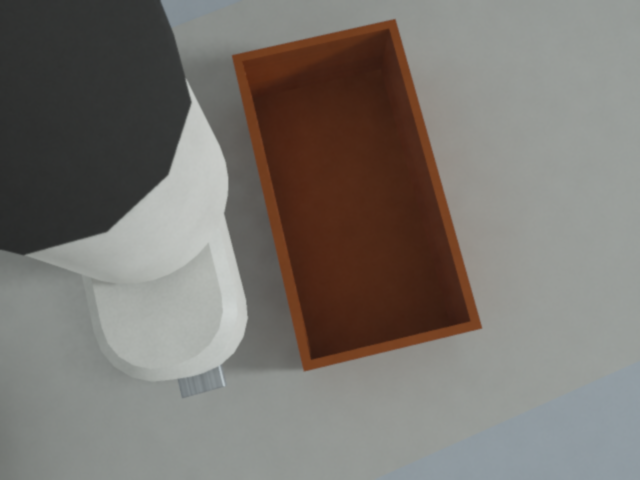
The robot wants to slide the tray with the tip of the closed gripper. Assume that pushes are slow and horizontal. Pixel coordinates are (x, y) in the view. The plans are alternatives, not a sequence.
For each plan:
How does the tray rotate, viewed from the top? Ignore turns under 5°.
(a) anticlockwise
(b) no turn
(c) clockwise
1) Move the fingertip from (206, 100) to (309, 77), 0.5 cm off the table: c
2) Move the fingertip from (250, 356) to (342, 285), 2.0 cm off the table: a
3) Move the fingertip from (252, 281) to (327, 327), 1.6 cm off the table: a
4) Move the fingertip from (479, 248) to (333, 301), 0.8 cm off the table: c
